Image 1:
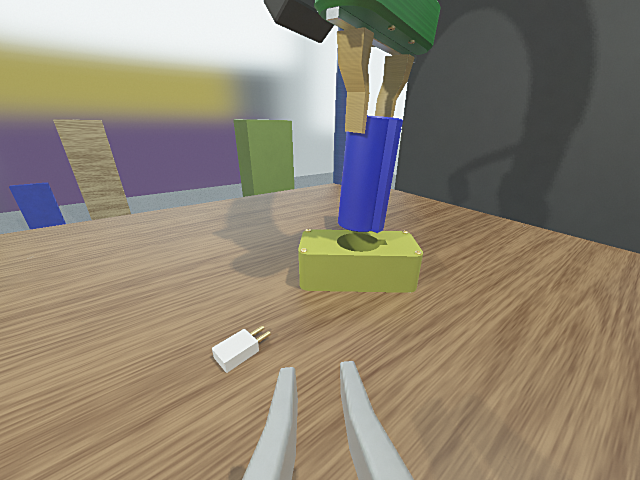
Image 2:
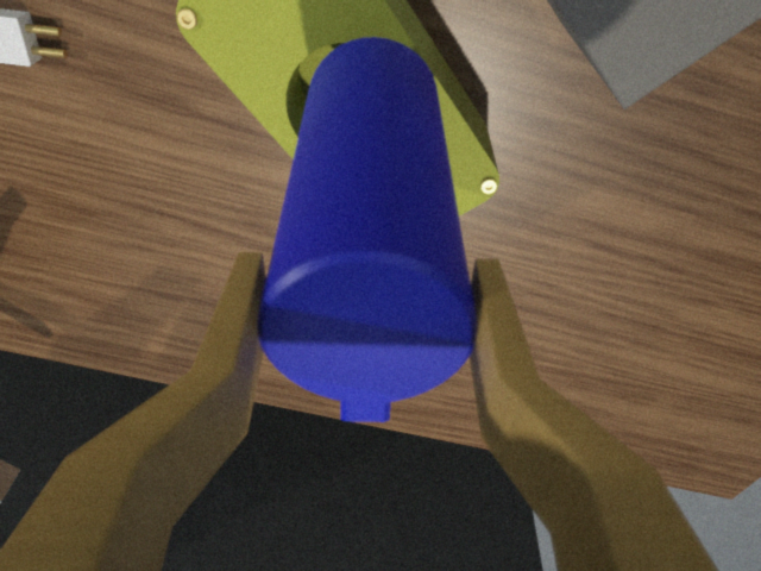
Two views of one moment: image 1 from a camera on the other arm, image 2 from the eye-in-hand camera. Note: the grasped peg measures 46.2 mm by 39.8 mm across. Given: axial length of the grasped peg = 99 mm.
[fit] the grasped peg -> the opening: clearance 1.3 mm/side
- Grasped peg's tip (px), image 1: (357, 224)
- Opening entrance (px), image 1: (358, 241)
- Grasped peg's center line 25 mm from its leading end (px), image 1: (360, 200)
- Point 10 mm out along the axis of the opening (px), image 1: (359, 232)
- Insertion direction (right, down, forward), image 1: [-0.02, 0.91, 0.41]
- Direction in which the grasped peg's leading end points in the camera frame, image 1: [-0.08, 0.91, 0.41]
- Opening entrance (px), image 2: (348, 108)
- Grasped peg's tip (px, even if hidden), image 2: (373, 102)
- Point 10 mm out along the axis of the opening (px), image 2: (346, 120)
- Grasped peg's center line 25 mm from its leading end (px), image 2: (372, 141)
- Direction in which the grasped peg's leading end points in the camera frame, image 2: [0.00, -0.67, 0.74]
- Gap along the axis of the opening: 13.3 mm
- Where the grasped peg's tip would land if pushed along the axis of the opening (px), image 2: (375, 86)
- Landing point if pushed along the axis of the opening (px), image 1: (356, 236)
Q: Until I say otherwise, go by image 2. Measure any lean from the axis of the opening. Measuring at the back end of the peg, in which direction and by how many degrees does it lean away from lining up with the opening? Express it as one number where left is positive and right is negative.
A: -3°
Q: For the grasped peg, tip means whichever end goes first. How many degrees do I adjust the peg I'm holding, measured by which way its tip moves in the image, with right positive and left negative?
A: 3°
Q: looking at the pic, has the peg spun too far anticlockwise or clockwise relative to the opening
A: clockwise
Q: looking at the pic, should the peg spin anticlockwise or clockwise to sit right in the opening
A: anticlockwise
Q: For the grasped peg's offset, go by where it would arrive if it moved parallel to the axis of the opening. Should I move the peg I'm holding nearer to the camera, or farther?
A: I should move it farther.
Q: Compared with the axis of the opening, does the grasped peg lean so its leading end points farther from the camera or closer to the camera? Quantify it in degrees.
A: 2° closer
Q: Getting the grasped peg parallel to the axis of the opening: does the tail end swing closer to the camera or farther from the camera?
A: Closer
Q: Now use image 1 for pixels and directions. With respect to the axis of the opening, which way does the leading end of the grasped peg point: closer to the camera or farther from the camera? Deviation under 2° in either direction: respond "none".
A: none
